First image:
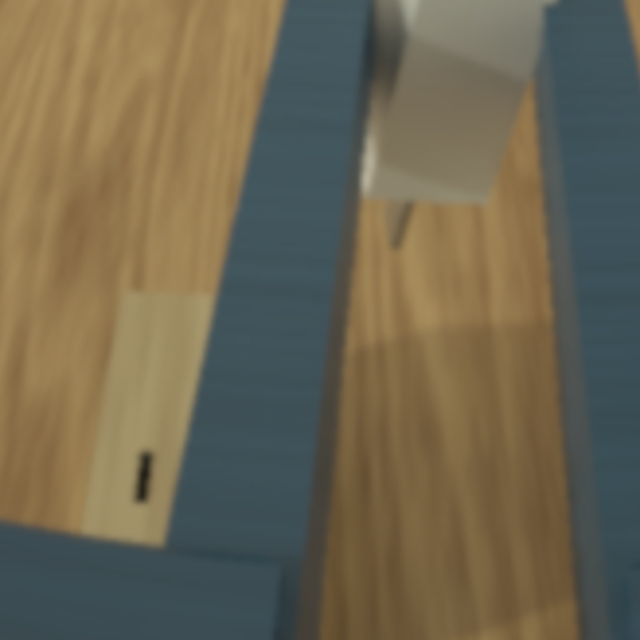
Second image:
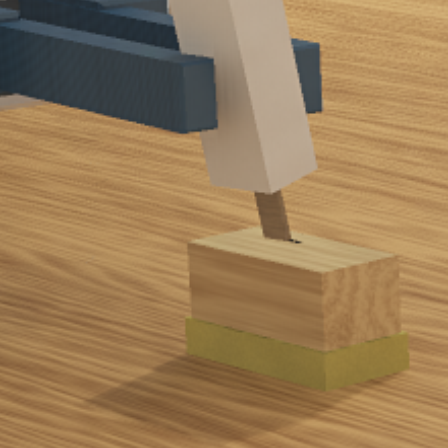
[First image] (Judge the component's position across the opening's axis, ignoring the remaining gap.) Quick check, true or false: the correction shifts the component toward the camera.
True

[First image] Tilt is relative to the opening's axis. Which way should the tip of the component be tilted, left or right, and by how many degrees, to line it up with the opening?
Right, 12 degrees

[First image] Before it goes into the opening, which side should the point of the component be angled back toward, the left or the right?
It should be angled back toward the right.

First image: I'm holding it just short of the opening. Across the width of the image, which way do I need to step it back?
To the left.

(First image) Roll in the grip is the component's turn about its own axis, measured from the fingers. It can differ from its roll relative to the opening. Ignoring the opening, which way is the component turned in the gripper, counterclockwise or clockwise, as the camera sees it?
It's turned counterclockwise in the gripper.

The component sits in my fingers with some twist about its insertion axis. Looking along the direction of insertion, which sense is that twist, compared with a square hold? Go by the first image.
Counterclockwise

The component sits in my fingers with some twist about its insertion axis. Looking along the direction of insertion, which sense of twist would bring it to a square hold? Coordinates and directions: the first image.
Clockwise
